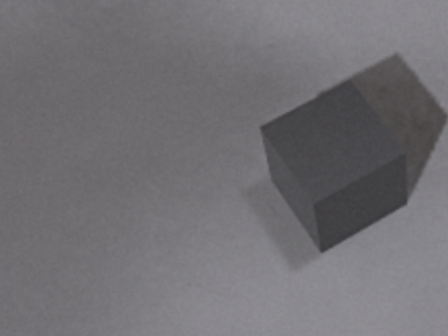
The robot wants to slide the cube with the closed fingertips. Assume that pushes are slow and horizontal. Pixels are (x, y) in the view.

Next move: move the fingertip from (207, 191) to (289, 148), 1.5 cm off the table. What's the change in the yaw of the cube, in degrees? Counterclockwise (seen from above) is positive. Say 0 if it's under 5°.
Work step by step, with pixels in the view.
In the view, it goes mostly right.
The center of mass is at (335, 167).
The push's line passes above the center of mass.
Pushing right, above the center of mass, turns it clockwise.
Answer: -27
